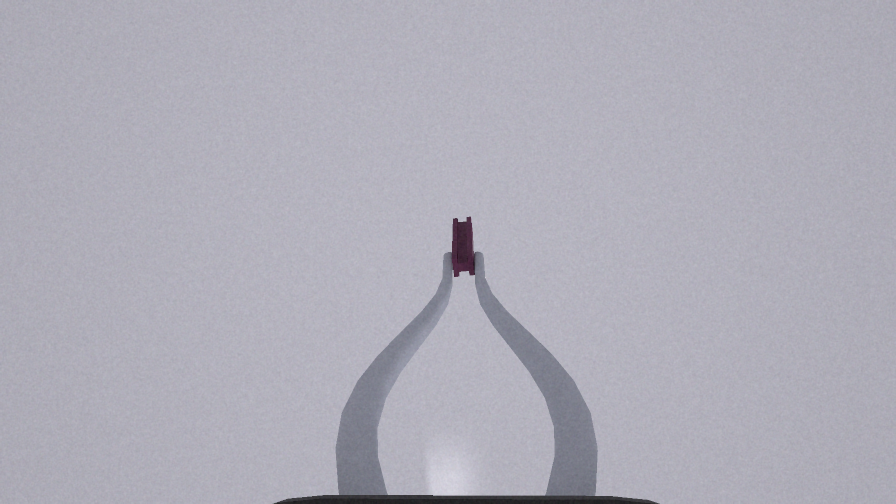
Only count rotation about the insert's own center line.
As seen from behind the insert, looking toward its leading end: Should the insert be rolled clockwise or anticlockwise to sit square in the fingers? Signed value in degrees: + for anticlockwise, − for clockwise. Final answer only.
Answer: -5.8
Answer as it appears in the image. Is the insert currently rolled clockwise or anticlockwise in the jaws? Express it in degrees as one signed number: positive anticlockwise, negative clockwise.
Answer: +5.8
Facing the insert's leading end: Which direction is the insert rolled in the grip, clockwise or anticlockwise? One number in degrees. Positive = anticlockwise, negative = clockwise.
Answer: -5.8
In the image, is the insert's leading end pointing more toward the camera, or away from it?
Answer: away
